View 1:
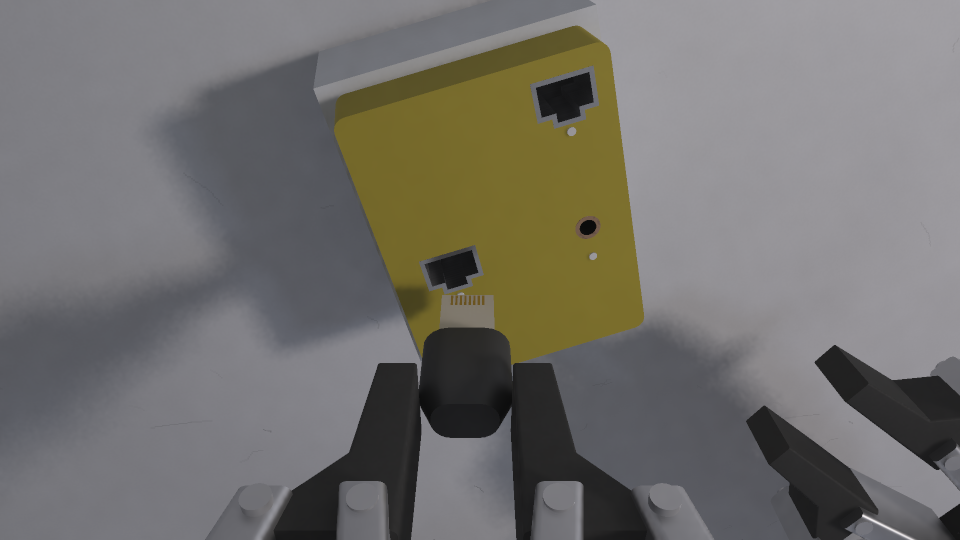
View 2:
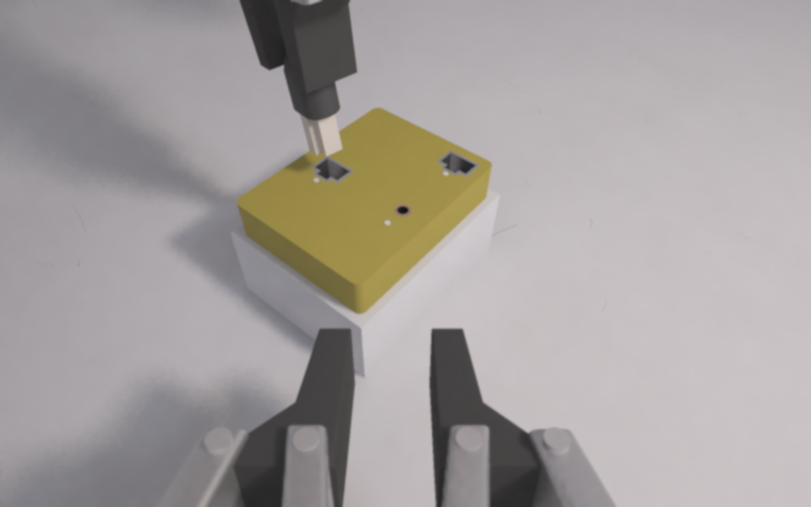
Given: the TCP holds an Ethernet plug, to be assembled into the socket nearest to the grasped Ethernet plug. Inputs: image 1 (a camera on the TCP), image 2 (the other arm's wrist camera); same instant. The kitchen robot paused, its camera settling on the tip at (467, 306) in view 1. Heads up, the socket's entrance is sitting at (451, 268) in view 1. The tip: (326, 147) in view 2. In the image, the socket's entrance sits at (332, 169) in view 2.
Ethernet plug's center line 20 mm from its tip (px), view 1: (466, 365)
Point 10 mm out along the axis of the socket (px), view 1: (457, 291)
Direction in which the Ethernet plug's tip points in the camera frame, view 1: [0.00, -0.56, 0.83]
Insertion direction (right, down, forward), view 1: [-0.17, -0.53, 0.83]
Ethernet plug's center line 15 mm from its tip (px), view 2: (317, 108)
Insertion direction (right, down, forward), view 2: [-0.02, 0.66, 0.75]
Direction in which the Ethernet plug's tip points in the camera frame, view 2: [0.11, 0.74, 0.66]
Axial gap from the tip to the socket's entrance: 12.7 mm
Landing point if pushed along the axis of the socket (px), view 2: (329, 174)
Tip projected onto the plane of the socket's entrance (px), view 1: (460, 276)
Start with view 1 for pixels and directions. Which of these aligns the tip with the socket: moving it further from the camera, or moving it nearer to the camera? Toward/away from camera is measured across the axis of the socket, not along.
Nearer
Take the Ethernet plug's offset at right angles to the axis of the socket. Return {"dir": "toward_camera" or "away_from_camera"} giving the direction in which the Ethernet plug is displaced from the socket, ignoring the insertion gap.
{"dir": "away_from_camera"}
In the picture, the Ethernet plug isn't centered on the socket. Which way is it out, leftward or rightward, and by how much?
Rightward, 1.5 mm
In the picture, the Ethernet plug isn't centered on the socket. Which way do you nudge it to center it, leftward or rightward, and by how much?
Leftward, 1.5 mm
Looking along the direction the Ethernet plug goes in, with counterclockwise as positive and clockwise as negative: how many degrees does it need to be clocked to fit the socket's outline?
14°
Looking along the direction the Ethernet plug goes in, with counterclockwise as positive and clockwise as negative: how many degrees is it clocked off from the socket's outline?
-14°
